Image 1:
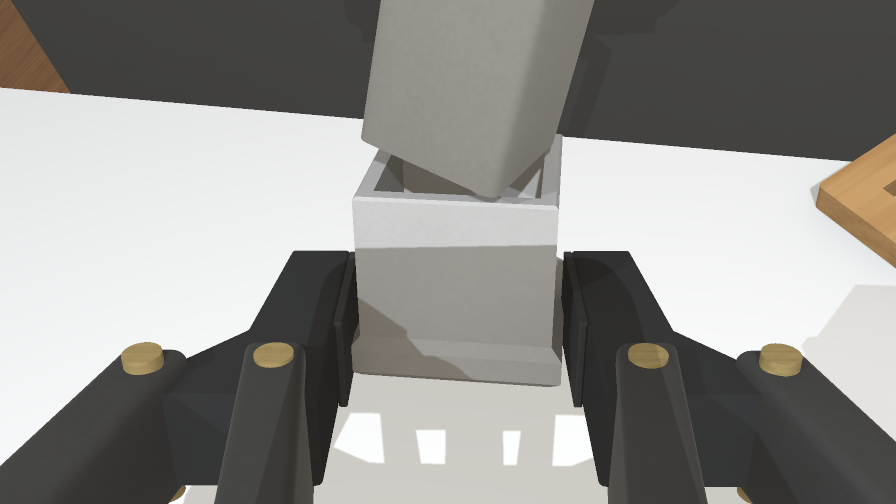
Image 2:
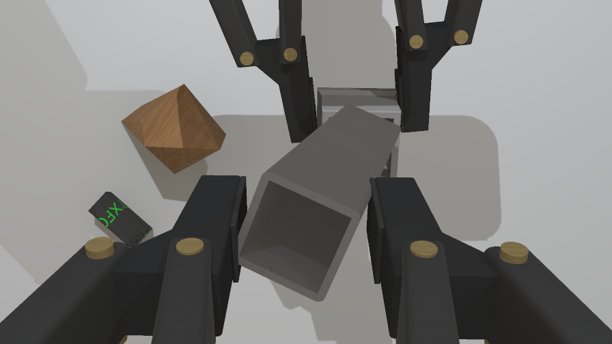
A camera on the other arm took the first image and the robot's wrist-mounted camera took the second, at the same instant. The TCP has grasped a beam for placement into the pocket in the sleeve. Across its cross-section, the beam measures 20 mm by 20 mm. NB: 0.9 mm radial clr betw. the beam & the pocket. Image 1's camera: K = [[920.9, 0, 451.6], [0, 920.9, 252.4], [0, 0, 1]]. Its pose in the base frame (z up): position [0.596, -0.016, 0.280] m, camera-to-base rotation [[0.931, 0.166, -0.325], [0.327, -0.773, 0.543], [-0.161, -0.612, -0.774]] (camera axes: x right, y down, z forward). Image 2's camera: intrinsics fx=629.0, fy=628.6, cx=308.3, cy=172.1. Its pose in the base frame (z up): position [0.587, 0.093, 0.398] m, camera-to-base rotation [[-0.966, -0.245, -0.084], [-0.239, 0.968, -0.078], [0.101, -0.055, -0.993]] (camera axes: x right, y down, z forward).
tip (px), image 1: (460, 139)
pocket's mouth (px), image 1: (465, 162)
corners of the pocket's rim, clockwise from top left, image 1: (401, 132), (546, 138), (540, 198), (373, 190)
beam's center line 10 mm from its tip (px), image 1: (475, 71)
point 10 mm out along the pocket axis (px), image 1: (465, 93)
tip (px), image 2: (362, 142)
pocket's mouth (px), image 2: (360, 148)
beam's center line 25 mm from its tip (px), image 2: (350, 158)
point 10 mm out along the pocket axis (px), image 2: (362, 158)
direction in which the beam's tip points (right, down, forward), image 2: [0.22, -0.23, 0.95]
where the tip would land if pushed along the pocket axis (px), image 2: (361, 137)
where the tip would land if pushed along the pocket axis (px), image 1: (460, 173)
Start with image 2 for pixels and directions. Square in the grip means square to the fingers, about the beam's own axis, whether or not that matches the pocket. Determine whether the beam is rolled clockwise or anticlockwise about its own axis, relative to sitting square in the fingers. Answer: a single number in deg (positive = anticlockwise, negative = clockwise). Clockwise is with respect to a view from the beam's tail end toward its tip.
-21
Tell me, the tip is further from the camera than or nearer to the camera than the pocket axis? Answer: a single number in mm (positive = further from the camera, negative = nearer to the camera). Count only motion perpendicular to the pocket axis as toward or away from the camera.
-3.8
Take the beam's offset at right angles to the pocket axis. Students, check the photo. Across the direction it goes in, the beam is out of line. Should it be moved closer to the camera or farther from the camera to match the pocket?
Farther
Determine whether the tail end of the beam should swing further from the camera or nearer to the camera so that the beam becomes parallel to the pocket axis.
further
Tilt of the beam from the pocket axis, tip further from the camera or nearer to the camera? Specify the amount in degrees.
10 deg further
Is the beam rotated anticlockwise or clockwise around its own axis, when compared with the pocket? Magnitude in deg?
20 deg clockwise
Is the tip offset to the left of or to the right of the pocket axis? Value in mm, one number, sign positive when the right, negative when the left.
1.2
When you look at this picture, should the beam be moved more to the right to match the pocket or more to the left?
left
